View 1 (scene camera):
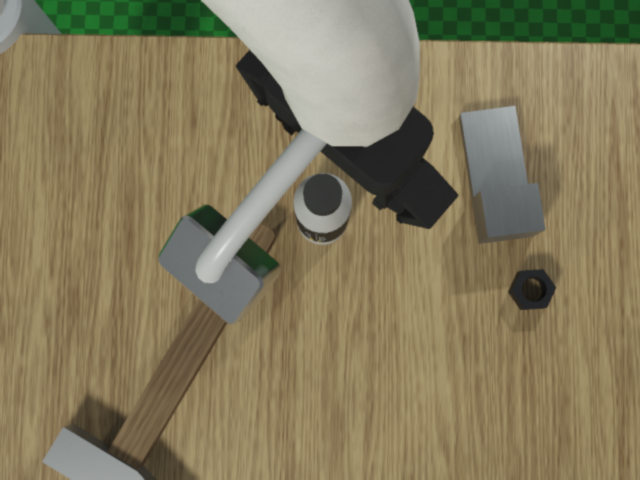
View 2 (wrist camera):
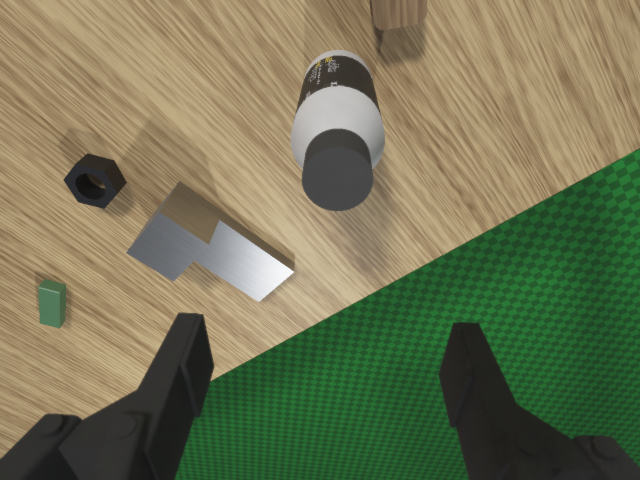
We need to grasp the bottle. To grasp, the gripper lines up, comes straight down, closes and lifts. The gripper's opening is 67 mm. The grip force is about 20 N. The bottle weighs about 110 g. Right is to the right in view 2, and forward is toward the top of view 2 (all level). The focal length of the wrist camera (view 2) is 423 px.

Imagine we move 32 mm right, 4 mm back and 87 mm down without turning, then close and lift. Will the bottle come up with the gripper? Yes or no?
No

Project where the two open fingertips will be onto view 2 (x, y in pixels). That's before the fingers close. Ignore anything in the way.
(328, 200) and (476, 204)

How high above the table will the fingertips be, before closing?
107 mm

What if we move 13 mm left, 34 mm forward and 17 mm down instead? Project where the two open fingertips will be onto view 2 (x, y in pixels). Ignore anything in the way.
(159, 209) and (406, 216)

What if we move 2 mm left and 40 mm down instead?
(232, 255) and (417, 260)
